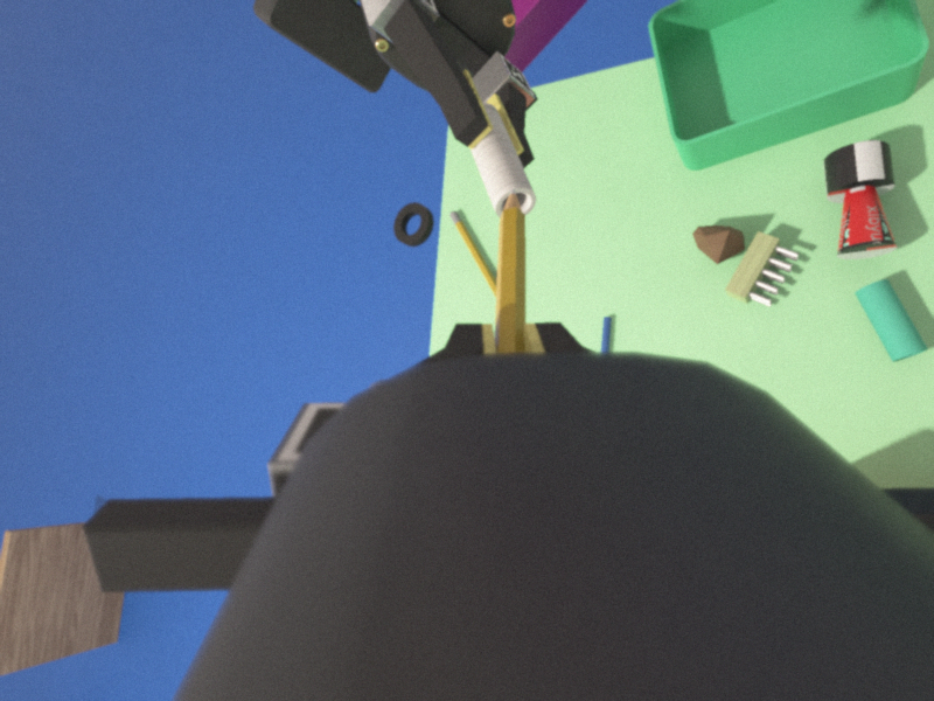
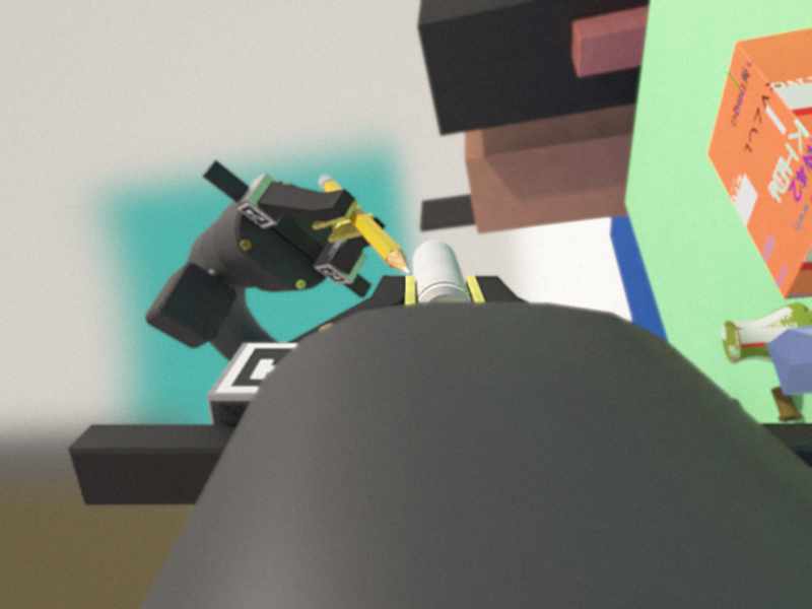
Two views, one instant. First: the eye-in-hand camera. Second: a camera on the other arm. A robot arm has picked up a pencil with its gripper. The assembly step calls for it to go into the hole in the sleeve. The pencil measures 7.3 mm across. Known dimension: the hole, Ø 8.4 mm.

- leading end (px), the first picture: (513, 190)
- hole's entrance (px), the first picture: (516, 204)
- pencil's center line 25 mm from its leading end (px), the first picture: (511, 244)
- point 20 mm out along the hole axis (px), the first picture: (536, 253)
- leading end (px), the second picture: (409, 273)
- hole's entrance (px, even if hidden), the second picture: (434, 261)
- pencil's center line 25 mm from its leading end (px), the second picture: (385, 246)
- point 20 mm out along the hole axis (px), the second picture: (431, 245)
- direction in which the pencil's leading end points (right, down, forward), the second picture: [0.36, 0.43, -0.83]
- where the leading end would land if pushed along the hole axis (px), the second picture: (409, 275)
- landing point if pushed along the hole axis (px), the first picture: (510, 185)
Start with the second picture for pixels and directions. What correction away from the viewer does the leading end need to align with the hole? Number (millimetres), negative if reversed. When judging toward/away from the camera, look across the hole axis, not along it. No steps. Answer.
-3.7
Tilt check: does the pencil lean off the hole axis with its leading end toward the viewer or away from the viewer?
away
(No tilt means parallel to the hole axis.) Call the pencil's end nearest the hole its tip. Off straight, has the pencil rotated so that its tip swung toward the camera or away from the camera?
Away from the camera
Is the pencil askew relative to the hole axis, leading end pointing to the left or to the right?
right
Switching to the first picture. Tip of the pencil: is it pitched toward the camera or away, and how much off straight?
Away, 16°
